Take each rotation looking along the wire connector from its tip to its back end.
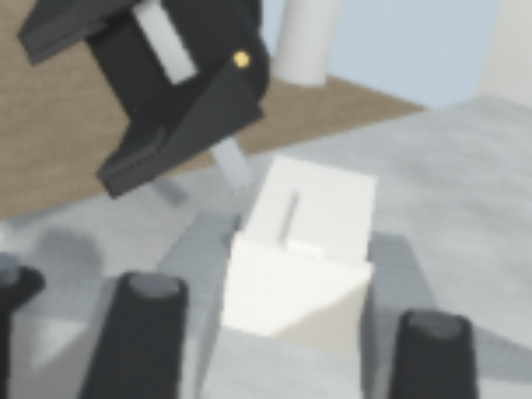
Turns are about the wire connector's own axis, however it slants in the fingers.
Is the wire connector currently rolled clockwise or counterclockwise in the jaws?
counterclockwise
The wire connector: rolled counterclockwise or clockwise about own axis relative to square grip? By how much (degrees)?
counterclockwise, 5°
